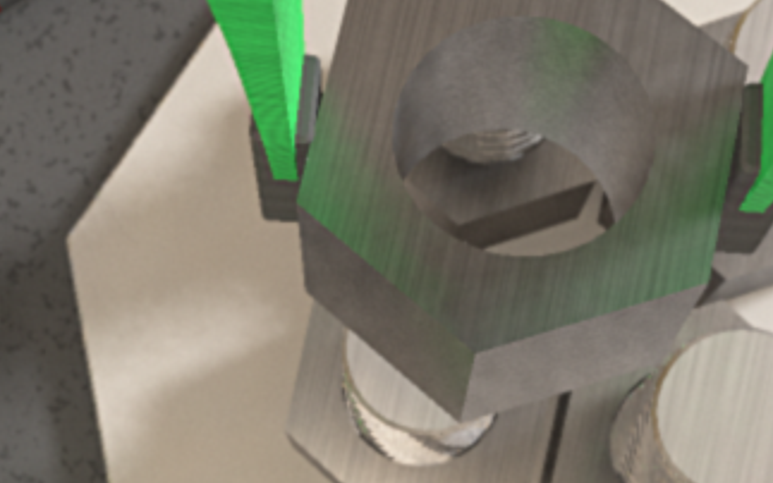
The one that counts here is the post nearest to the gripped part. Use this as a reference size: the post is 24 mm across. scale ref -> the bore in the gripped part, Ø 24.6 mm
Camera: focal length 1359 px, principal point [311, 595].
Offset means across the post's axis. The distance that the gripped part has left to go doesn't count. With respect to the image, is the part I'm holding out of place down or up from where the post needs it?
up

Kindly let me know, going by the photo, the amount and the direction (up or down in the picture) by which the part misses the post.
Up, 6 mm

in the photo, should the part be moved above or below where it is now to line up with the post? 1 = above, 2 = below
2

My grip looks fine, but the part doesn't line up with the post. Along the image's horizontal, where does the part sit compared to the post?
To the right of it.

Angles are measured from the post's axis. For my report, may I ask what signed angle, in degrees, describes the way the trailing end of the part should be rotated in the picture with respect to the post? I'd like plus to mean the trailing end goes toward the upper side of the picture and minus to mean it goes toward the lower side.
-10°

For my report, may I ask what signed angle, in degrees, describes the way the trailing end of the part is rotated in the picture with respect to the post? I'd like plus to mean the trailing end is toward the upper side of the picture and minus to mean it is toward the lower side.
+10°

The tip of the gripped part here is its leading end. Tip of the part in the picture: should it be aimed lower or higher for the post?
higher
